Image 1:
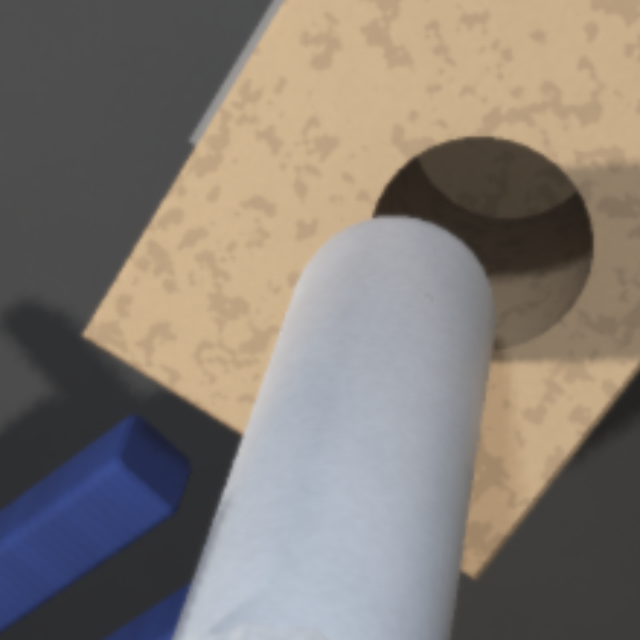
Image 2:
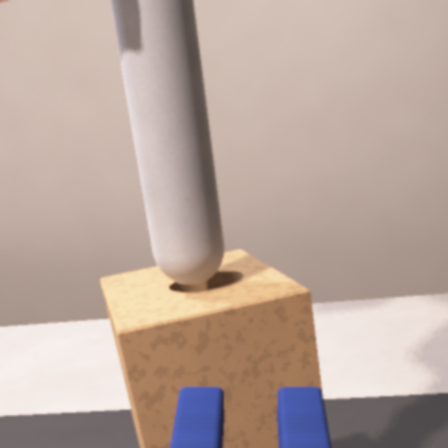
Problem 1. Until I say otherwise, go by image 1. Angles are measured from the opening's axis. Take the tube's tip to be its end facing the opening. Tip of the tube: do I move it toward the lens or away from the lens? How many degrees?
Away from the lens, 2°
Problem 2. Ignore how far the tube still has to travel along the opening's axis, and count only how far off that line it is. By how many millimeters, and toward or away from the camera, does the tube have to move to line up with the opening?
4.4 mm toward the camera.
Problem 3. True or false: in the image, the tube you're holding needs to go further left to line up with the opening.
False
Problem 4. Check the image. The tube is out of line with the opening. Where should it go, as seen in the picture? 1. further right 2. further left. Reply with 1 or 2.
1
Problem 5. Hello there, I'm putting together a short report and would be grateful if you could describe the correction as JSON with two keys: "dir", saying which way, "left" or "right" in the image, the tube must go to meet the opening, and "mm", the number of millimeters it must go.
{"dir": "right", "mm": 6.0}
